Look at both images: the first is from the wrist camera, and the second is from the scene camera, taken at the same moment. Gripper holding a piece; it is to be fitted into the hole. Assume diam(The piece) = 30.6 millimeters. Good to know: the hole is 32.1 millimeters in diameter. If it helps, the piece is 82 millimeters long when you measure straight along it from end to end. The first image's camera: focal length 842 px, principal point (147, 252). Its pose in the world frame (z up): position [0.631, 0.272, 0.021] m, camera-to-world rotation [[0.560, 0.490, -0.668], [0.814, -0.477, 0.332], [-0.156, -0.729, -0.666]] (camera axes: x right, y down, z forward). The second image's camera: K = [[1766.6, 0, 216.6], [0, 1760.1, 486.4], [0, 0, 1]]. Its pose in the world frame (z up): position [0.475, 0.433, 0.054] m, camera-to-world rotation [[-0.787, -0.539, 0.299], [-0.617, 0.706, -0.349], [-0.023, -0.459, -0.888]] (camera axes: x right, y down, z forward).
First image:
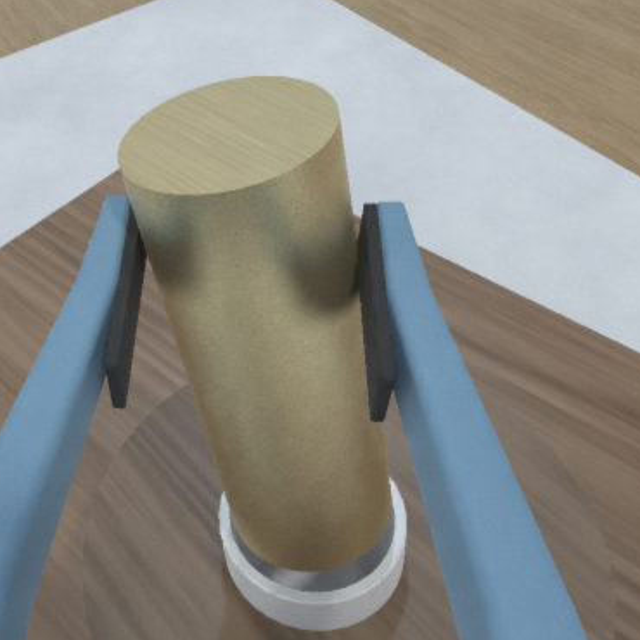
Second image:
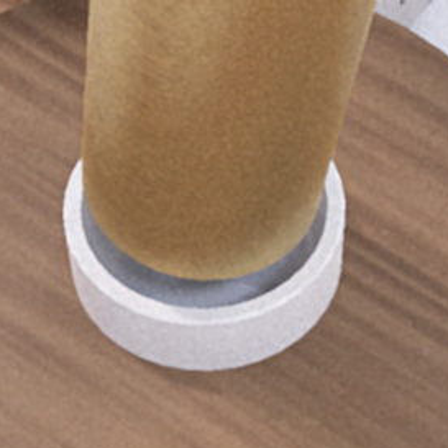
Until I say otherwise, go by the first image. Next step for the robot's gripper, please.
Tilt the piece's upper end 6° right and 5° toward the camera, pivoting on its leading end. Then guide it straight in.
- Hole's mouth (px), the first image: (310, 513)
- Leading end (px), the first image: (310, 499)
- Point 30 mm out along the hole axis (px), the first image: (306, 422)
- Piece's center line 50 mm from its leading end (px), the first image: (265, 306)
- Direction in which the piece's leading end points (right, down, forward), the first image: [0.25, 0.78, 0.57]
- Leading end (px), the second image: (201, 175)
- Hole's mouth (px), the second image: (203, 204)
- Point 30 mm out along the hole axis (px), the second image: (196, 47)
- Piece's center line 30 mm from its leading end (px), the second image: (227, 24)
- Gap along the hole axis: 6 mm
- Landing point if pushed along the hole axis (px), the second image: (203, 202)
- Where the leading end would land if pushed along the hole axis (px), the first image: (310, 515)
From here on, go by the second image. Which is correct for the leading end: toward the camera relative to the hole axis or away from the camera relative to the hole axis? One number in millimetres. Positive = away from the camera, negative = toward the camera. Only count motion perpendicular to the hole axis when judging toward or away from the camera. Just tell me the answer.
0
